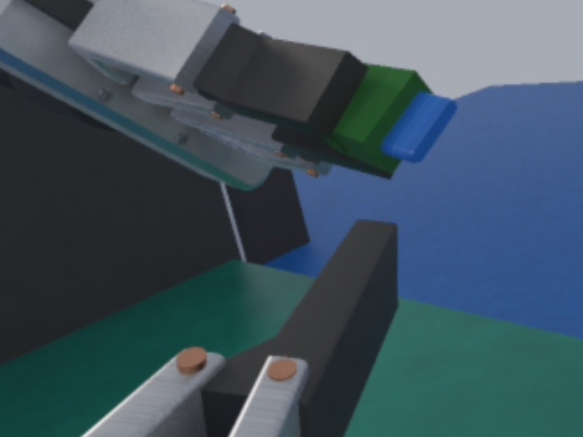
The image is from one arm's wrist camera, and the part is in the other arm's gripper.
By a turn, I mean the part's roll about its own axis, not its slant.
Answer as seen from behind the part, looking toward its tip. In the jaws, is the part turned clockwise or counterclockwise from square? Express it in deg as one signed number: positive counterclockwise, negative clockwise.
9
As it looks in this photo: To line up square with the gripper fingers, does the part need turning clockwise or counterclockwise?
counterclockwise
